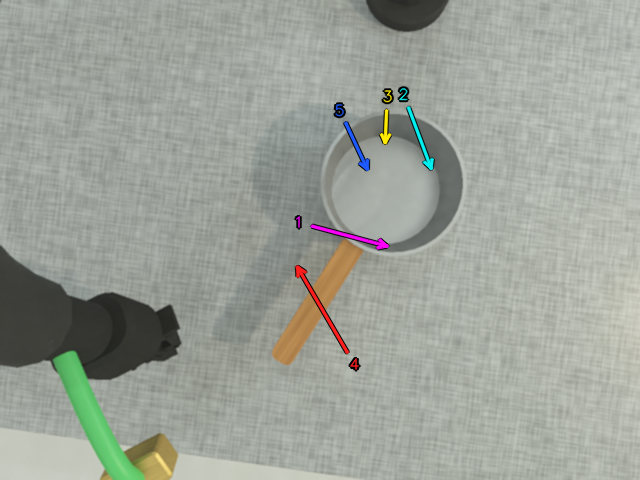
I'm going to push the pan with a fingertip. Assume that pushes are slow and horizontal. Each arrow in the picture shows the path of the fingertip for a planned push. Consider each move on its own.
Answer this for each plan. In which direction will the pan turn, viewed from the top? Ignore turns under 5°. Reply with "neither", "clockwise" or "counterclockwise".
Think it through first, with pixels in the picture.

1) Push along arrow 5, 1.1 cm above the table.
Center of mass: [383, 195]
Path: [345, 123] to [367, 169]
Looking along the push, its line passes 0.2 cm right of the center of mass.
That leaves almost no lever to turn it.
Answer: neither

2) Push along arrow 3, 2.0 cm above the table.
Center of mass: [383, 195]
Path: [386, 110] to [385, 142]
The line of the push goes through the center of mass.
That leaves almost no lever to turn it.
Answer: neither
